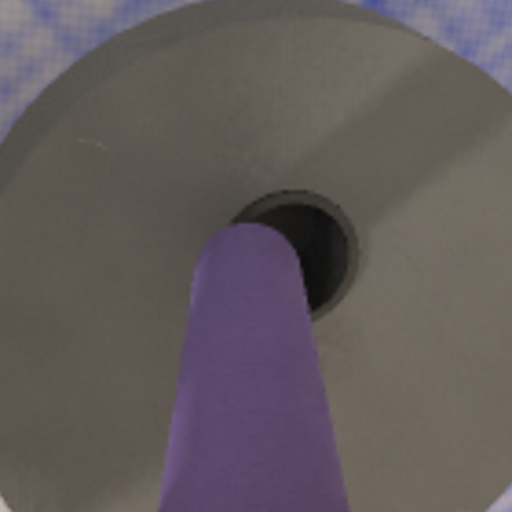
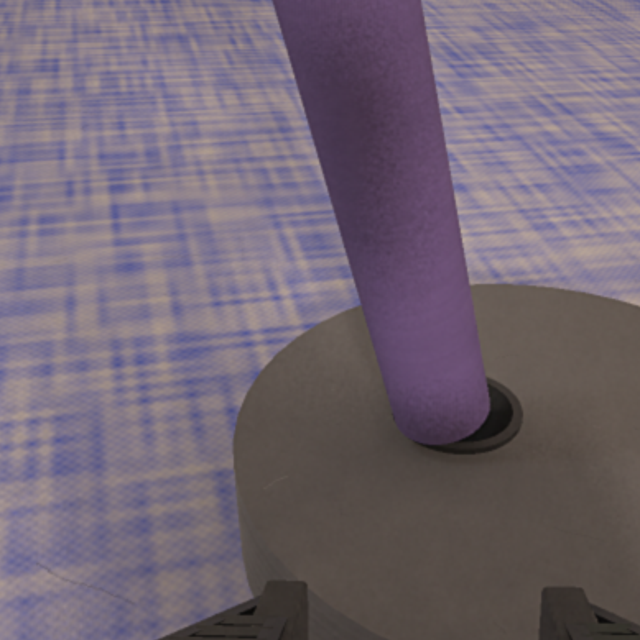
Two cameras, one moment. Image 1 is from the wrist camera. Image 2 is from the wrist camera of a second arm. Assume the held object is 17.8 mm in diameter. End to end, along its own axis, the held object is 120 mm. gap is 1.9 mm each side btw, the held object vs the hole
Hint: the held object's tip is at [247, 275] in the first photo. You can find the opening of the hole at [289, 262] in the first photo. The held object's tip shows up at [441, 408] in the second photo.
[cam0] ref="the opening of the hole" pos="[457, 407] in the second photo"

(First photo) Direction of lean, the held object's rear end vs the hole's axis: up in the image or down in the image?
up
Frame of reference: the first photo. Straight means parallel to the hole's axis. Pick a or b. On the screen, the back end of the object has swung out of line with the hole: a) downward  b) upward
b
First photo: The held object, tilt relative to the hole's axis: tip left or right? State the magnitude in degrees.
13 deg right
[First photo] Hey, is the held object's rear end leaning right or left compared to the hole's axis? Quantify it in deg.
13 deg left
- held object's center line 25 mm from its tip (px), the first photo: [248, 313]
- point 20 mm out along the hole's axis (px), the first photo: [323, 308]
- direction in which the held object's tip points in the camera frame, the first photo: [0.02, -0.27, 0.96]
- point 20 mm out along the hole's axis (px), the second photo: [467, 318]
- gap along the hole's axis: 5.7 mm
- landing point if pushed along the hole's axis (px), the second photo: [439, 432]
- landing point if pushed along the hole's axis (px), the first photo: [239, 262]
